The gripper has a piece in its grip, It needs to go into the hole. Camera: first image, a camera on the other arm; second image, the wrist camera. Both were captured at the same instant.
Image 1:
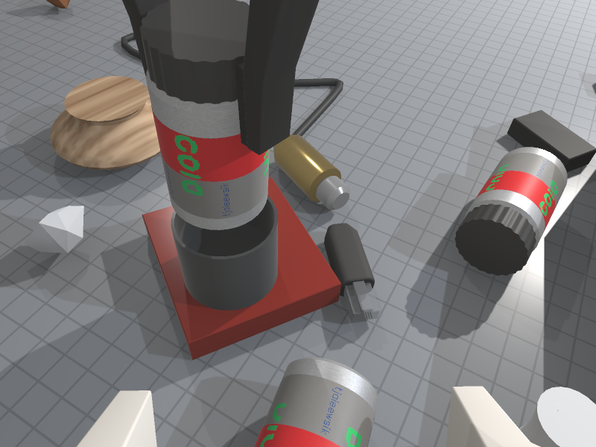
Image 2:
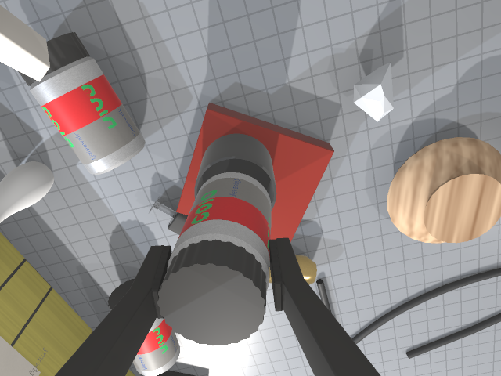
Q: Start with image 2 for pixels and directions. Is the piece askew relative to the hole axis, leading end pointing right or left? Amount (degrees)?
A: 4.3° right

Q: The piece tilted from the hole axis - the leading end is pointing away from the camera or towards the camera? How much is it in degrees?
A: 0.5° away

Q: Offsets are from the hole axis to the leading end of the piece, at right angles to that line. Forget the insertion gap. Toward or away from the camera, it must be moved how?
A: Away from the camera
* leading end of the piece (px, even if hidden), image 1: (219, 195)
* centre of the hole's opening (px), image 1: (225, 217)
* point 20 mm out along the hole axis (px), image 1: (220, 178)
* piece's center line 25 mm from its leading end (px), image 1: (215, 143)
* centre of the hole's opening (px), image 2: (235, 194)
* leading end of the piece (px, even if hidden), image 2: (233, 204)
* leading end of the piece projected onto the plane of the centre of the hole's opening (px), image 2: (234, 192)
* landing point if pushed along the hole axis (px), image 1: (222, 219)
